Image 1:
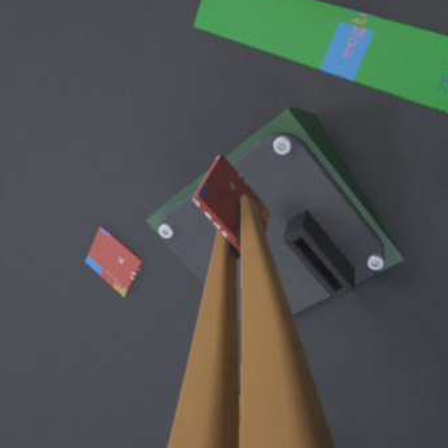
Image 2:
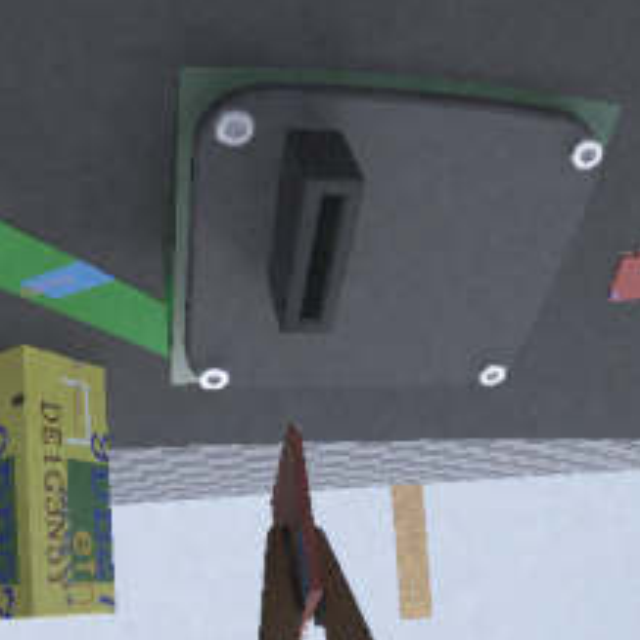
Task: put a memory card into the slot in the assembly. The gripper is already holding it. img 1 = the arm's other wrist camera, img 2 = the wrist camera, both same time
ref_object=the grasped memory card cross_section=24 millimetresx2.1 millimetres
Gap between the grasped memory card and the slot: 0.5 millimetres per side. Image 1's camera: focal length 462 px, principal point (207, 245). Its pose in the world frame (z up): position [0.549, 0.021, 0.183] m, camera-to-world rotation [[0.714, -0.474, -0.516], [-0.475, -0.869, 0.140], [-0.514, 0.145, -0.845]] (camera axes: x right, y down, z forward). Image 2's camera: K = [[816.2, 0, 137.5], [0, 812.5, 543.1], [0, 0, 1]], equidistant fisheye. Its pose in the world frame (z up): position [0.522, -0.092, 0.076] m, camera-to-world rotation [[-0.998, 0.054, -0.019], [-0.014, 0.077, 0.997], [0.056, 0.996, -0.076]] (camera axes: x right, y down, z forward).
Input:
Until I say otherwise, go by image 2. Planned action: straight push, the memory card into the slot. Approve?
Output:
No. Tilt the memory card's tail end 3° right, pivoting on its leading end. Move the memory card 13.8 mm right and 38.6 mm closer to the camera. Then slide it straight in.
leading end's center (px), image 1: (244, 184)
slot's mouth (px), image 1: (319, 265)
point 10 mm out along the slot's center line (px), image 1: (317, 282)
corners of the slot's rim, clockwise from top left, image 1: (294, 242), (301, 237), (343, 288), (336, 292)
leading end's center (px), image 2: (284, 464)
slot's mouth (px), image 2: (320, 263)
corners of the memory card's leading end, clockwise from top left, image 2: (287, 423), (299, 423), (280, 500), (270, 500)
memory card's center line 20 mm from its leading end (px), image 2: (295, 560)
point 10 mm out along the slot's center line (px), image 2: (334, 308)
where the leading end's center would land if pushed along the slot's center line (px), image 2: (277, 430)
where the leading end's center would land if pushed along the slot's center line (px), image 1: (248, 174)
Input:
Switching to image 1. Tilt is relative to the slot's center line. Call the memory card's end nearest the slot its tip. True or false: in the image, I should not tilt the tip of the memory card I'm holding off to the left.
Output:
True
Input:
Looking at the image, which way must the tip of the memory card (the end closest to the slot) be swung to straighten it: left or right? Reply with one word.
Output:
right
